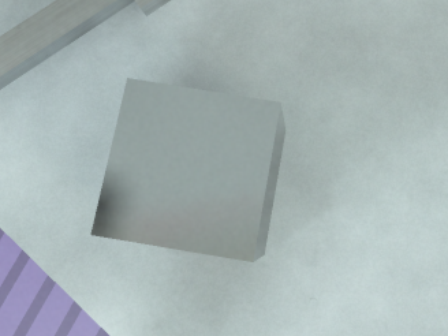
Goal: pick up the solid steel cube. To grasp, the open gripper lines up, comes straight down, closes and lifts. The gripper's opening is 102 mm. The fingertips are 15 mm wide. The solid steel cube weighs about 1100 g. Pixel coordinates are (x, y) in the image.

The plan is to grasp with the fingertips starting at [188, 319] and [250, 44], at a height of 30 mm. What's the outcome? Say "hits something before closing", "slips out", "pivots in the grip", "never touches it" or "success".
success
